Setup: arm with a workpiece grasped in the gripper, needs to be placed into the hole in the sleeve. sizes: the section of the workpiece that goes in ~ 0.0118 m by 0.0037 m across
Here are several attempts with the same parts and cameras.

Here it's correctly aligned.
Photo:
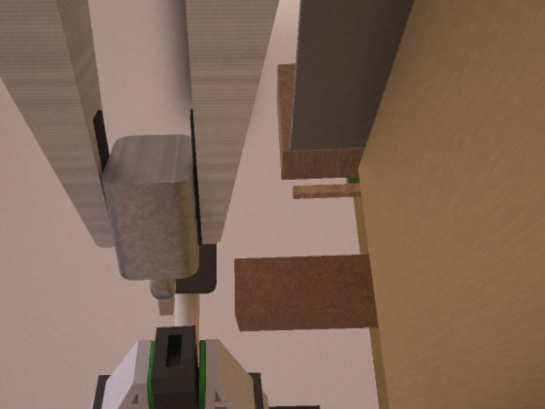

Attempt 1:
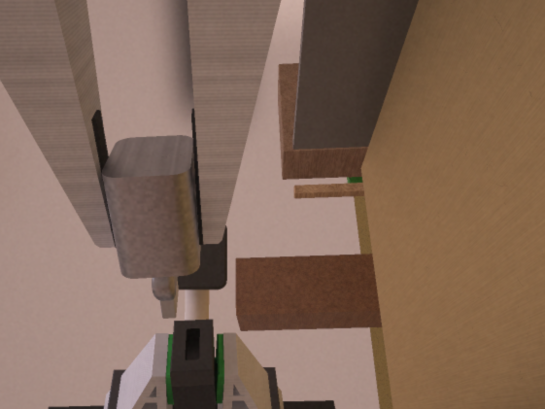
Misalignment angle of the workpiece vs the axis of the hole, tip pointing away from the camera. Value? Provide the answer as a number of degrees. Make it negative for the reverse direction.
-4
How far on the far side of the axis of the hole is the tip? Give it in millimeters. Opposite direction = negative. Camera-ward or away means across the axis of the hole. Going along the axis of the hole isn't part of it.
-1.5
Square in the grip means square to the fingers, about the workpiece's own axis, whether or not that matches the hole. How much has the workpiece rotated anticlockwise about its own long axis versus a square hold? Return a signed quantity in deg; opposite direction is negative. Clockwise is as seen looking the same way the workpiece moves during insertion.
0
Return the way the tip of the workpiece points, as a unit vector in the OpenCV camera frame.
[0.03, 0.87, 0.50]

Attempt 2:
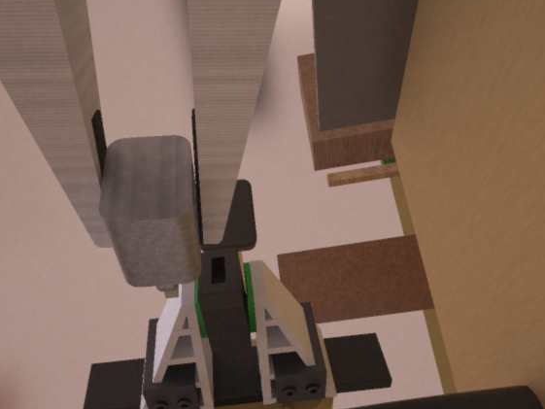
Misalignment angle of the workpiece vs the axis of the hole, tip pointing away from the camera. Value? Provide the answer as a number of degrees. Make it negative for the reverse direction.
20
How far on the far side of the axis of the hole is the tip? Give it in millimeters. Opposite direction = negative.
-2.1
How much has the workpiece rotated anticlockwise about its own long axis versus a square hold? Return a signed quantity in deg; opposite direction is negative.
2
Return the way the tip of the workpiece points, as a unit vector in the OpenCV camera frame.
[0.00, 0.61, 0.79]

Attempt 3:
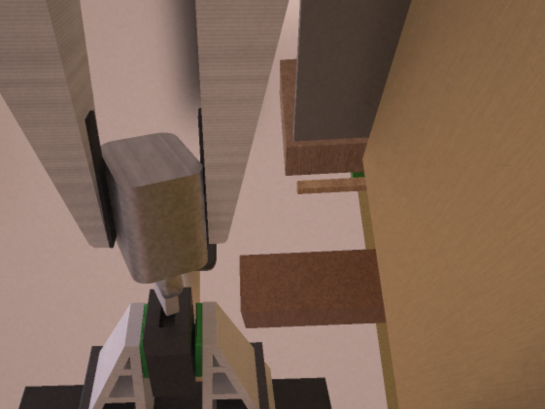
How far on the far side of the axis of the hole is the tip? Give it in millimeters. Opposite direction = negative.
0.1
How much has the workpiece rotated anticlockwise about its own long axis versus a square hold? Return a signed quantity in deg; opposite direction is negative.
22
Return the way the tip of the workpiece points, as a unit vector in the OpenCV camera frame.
[-0.01, 0.83, 0.56]

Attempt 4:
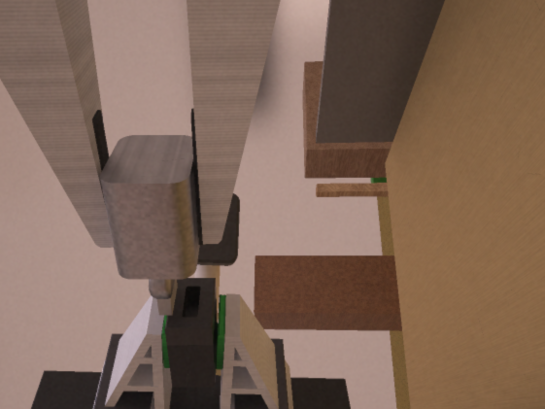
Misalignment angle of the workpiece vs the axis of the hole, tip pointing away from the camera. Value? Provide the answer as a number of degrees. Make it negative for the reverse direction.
0
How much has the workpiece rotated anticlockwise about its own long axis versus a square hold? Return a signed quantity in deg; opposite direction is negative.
-4
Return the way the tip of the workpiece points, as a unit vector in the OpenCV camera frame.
[-0.01, 0.83, 0.56]

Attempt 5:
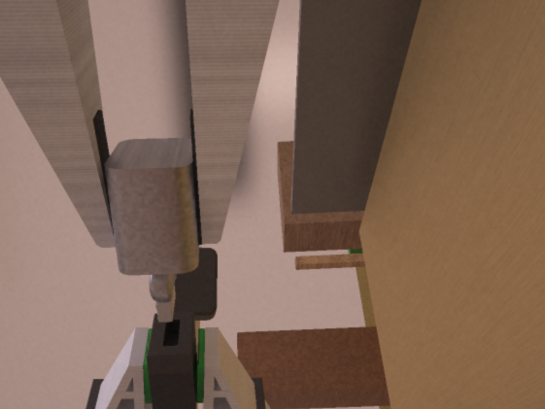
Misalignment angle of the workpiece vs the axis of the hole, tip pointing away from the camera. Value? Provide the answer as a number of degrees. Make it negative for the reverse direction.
0
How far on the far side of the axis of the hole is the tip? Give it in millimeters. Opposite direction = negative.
-5.4
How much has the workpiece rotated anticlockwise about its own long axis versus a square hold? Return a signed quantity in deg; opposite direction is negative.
0
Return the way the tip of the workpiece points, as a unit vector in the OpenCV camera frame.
[0.01, 0.91, 0.42]

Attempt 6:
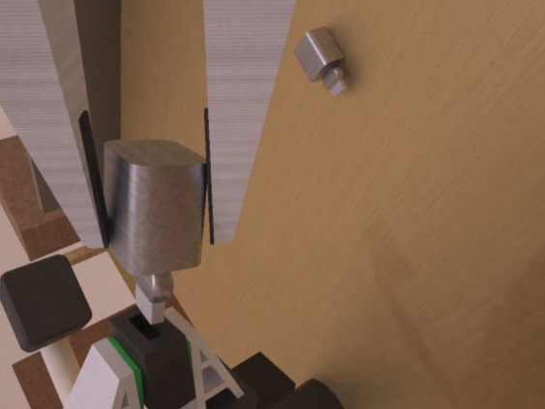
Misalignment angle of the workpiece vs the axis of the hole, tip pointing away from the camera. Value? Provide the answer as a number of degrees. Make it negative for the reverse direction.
-4
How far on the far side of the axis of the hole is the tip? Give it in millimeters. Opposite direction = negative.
0.8
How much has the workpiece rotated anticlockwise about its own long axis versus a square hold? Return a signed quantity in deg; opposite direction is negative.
28
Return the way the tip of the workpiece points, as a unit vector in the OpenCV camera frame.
[-0.11, 0.93, 0.36]

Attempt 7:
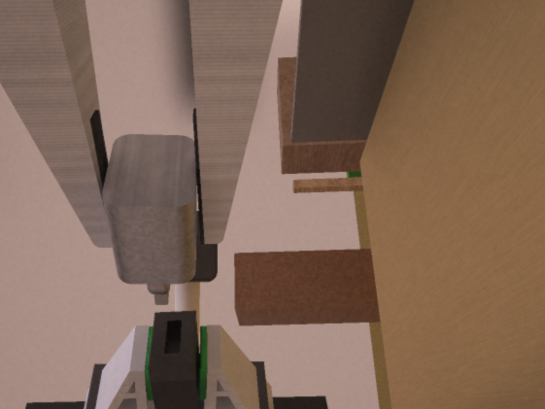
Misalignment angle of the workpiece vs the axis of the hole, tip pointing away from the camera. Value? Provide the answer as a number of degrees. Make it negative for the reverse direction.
12
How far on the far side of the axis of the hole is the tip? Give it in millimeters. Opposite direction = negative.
8.5
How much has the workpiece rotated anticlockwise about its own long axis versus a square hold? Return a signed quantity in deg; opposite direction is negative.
0
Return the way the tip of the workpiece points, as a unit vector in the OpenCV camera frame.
[-0.07, 0.69, 0.72]
